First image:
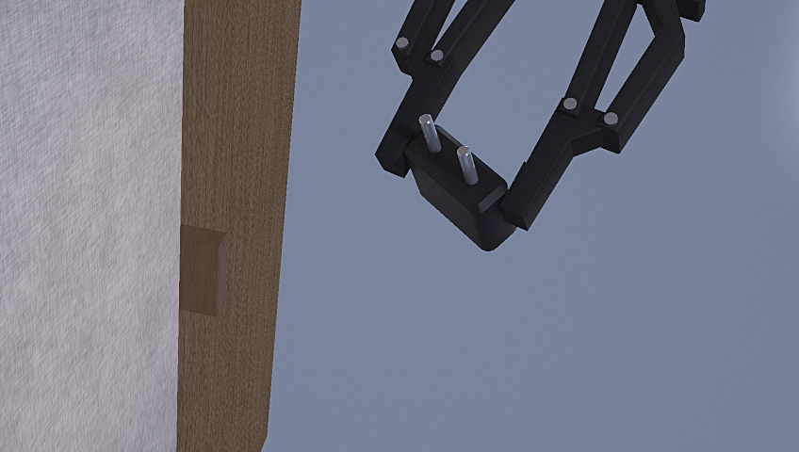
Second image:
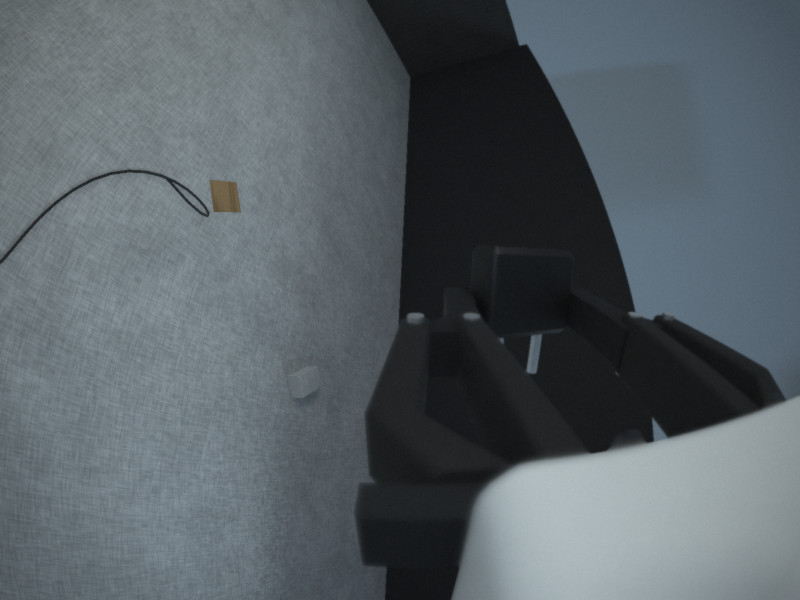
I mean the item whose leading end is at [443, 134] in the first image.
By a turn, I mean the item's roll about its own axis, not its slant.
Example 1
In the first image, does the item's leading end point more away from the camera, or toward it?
Toward
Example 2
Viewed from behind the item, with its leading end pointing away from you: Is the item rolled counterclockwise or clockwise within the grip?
Counterclockwise
